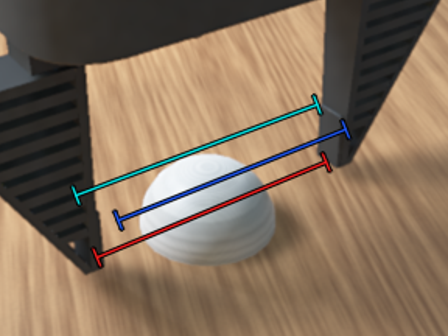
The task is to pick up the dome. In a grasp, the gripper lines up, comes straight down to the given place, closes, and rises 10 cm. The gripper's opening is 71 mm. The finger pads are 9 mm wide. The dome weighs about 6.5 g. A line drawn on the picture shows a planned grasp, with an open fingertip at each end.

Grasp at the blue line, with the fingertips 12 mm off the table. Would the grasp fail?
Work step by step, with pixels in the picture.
Open fingertips: (118, 220) and (345, 129)
Way in: clear.
The fingers overlap it by 6 mm from their tips.
They meet a corner or a slope.
That's too steep for friction to hold.
Answer: Yes.
